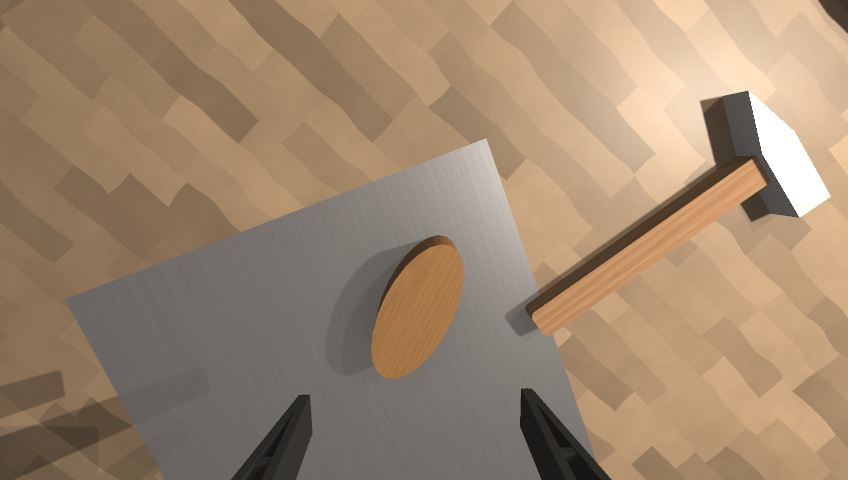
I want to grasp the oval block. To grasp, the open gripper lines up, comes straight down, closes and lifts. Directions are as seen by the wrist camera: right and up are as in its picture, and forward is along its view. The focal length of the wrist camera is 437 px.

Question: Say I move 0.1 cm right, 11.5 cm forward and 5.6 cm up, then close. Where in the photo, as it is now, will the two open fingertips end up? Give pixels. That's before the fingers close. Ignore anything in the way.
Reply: (364, 235) and (477, 233)

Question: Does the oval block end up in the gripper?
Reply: No.

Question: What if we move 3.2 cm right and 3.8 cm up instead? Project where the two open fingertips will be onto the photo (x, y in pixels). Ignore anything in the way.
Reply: (413, 289) and (621, 284)

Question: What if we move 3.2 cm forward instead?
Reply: (333, 380) and (502, 375)

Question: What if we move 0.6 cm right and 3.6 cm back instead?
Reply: (297, 478) and (582, 468)
